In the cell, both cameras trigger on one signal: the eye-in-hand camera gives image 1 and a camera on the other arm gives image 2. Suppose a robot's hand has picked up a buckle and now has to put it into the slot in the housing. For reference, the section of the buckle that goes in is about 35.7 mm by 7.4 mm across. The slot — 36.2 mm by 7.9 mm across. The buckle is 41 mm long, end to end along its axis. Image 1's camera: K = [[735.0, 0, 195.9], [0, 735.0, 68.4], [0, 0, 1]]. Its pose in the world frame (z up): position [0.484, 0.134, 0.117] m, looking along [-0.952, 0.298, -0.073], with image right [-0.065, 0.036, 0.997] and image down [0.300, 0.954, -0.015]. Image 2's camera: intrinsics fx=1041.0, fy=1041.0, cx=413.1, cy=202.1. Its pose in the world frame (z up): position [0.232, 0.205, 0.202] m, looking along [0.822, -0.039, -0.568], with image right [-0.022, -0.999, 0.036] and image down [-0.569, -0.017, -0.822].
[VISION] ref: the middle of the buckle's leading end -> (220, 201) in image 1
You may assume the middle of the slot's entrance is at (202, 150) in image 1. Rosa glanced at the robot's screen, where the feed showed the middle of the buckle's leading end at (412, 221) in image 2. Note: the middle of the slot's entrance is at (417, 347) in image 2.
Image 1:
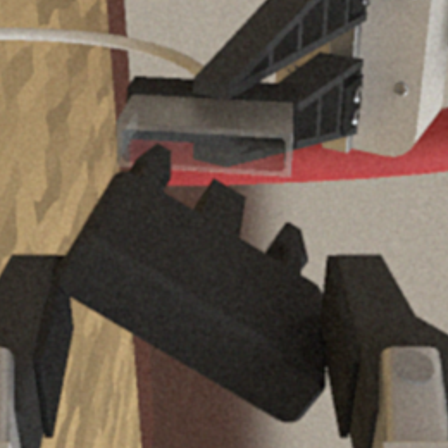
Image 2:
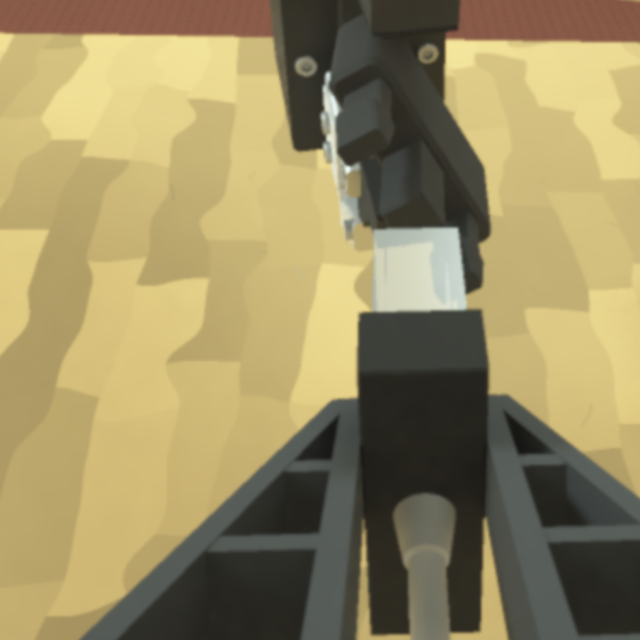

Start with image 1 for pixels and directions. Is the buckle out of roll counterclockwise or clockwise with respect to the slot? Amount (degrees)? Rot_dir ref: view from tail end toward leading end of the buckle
Clockwise, 29.5°
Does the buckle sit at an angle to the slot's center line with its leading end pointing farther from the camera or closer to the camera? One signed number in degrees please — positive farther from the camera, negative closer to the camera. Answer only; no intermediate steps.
1.6
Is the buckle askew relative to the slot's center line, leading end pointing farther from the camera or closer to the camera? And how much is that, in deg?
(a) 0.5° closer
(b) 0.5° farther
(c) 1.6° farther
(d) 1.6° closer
c
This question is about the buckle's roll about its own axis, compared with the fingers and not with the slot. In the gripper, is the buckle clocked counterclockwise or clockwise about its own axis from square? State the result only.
Clockwise
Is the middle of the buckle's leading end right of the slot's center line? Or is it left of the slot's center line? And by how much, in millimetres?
Right, 6 mm
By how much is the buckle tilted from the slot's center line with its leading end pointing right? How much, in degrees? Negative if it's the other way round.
1.1
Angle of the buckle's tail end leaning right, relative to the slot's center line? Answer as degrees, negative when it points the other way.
-1.1
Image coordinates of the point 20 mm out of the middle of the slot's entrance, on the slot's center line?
(190, 192)
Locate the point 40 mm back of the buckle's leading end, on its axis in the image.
(189, 330)
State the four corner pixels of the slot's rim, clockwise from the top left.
(120, 128), (286, 138), (285, 172), (121, 161)
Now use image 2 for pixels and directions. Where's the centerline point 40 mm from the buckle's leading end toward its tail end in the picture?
(413, 106)
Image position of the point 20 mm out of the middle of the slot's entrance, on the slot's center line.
(413, 263)
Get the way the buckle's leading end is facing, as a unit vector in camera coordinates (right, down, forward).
[-0.01, 0.51, -0.86]
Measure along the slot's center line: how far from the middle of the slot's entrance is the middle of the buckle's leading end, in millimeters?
23 mm
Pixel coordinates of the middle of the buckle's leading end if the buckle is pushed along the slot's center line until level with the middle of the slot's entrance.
(416, 312)
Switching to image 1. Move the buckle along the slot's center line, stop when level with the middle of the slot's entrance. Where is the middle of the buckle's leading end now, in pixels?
(229, 152)
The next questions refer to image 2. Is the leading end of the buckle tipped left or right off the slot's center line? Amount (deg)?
Left, 1.7°
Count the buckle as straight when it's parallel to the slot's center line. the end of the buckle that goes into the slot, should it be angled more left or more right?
right
